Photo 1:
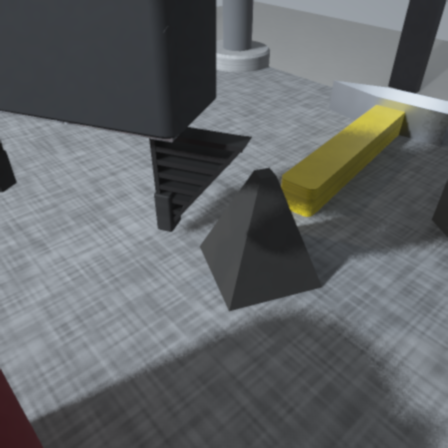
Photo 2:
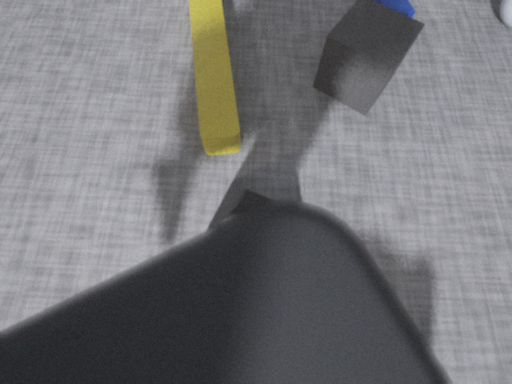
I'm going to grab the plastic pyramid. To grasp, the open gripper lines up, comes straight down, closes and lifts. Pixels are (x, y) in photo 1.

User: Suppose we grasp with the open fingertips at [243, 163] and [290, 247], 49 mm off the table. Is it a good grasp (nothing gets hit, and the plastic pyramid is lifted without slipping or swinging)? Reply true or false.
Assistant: true
